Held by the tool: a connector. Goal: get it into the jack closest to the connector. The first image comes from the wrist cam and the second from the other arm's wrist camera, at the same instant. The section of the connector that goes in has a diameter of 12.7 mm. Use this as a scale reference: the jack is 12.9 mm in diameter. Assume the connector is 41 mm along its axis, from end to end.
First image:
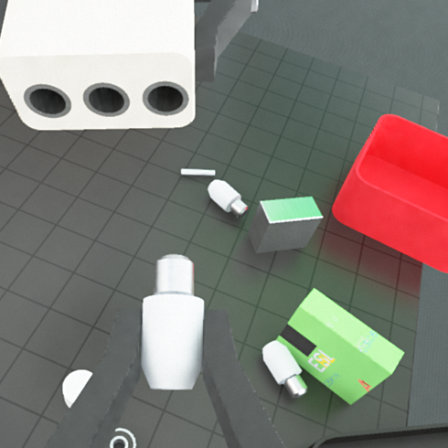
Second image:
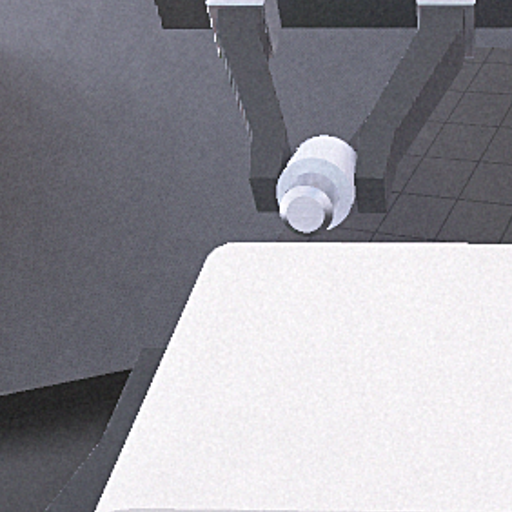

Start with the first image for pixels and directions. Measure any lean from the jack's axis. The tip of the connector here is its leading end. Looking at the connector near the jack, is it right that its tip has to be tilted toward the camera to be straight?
No
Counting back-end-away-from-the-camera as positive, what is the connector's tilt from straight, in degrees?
8 degrees
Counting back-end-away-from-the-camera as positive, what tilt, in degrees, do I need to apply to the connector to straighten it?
-8 degrees
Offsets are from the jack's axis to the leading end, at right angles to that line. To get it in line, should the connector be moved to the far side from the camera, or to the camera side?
To the camera side, 6 mm.
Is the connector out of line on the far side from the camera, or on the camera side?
On the far side from the camera, 6 mm.
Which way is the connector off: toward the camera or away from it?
Away from the camera, 6 mm.
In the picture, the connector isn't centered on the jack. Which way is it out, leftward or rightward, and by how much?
Rightward, 4 mm
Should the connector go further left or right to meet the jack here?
left
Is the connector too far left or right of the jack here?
right
